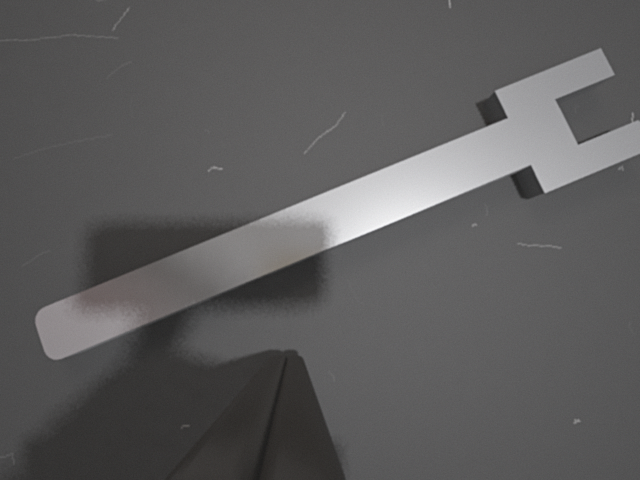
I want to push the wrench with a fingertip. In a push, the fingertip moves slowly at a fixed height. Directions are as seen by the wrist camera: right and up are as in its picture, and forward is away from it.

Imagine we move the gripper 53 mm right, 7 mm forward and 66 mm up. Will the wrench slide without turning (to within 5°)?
No.

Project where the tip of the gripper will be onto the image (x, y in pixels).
(455, 146)

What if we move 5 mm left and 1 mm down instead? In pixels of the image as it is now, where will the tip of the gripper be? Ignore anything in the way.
(270, 366)

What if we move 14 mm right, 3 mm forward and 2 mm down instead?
(332, 366)

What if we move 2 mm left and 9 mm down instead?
(279, 390)

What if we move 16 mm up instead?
(287, 307)

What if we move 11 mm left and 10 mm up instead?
(250, 327)
